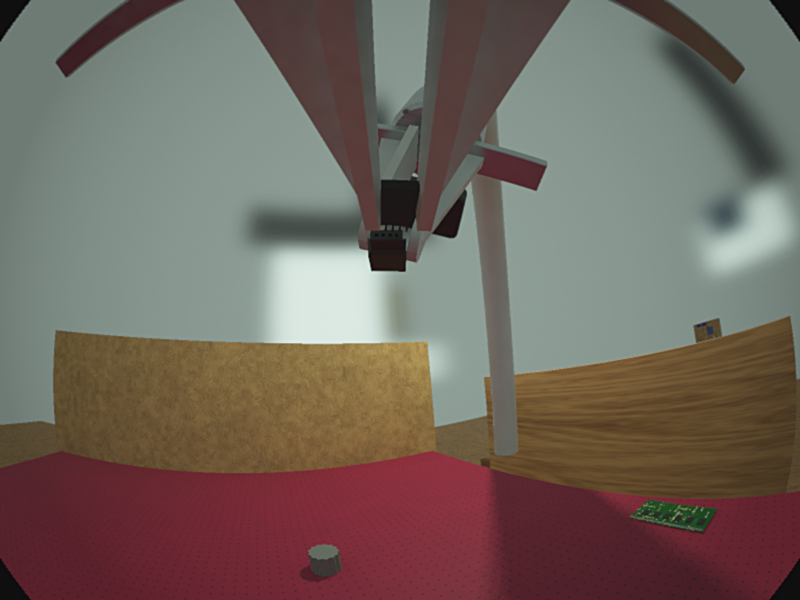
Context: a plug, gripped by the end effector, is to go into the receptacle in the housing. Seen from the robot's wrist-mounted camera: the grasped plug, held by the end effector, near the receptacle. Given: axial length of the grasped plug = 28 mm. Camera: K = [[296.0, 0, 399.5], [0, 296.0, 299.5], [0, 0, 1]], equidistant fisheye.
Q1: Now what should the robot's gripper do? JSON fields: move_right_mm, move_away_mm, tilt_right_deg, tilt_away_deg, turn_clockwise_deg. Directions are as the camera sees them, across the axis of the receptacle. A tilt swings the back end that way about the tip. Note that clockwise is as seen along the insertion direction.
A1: {"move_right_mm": -3.6, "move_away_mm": -0.7, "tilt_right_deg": -3, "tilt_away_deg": 3, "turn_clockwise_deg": 0}
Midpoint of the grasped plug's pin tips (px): (396, 230)
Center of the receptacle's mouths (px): (386, 234)
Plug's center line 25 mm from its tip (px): (399, 190)
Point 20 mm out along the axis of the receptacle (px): (384, 202)
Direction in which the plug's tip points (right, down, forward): [-0.06, 0.26, 0.96]
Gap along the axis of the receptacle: 0.0017 m
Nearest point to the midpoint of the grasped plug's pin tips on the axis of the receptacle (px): (386, 232)
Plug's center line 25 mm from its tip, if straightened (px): (395, 186)
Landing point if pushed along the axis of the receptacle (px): (396, 232)
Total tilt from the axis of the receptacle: 4 degrees
